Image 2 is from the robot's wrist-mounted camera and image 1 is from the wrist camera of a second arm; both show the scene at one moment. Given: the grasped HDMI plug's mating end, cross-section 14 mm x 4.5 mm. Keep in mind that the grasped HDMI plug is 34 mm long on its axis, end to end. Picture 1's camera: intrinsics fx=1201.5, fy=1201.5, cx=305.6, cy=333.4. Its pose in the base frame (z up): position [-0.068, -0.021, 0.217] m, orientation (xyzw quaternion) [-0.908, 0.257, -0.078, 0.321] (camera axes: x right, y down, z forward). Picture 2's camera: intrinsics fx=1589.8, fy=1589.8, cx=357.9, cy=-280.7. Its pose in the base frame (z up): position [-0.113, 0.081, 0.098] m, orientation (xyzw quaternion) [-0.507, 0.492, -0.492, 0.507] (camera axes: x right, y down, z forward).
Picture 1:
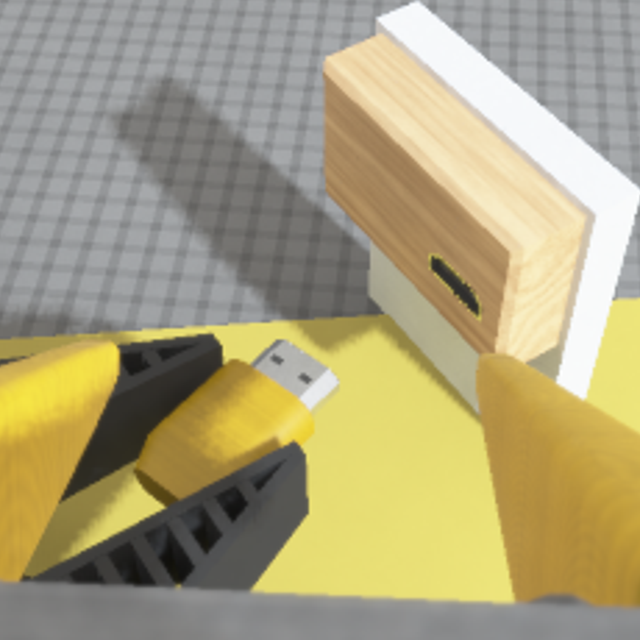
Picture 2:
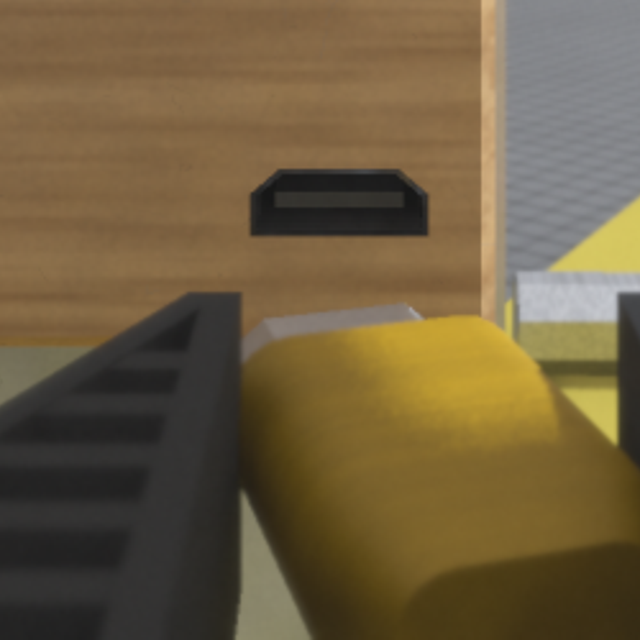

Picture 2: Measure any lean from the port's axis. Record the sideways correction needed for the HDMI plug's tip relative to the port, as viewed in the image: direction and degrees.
Right, 17°
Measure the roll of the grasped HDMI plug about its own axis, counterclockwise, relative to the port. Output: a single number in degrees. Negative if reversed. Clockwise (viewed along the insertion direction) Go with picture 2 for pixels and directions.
0
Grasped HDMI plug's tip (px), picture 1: (308, 361)
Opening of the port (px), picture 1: (455, 283)
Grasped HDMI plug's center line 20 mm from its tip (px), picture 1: (227, 438)
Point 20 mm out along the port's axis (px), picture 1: (362, 332)
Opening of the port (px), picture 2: (339, 202)
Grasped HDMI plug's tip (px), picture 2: (333, 343)
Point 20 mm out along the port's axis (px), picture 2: (335, 284)
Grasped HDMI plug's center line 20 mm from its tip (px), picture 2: (432, 483)
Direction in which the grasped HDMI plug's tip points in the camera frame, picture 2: [-0.29, -0.01, 0.96]
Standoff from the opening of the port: 31.1 mm
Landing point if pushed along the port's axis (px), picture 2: (339, 202)
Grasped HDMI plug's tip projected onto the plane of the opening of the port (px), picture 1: (455, 283)
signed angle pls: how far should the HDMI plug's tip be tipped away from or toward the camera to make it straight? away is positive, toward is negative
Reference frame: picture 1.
-9°
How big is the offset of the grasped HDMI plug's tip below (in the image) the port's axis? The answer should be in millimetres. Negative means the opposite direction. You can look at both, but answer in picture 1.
0.0
